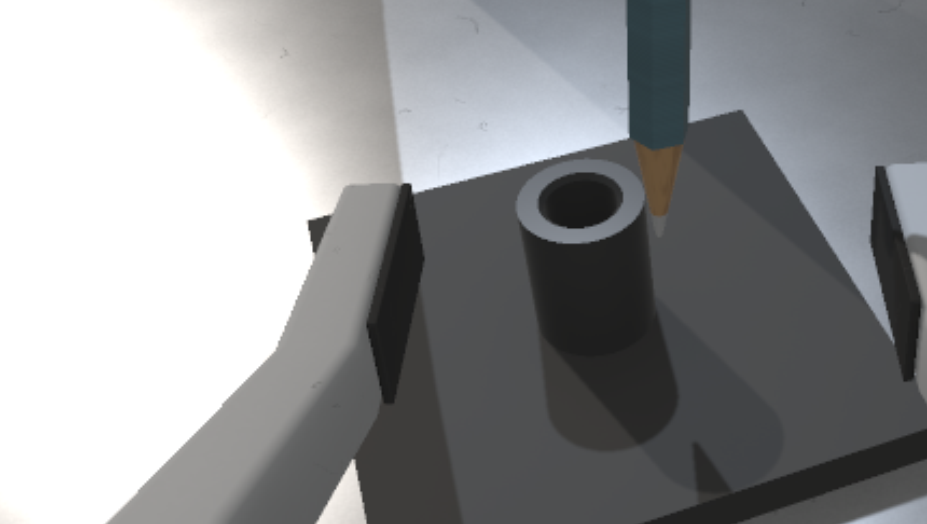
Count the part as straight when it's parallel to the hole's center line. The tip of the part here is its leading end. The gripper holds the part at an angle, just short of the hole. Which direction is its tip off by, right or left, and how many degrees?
Left, 4 degrees
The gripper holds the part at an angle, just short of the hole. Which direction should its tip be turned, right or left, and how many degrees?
Right, 4 degrees
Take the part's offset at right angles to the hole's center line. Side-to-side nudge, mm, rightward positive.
-13 mm
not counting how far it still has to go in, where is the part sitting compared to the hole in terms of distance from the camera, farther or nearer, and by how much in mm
nearer, 12 mm
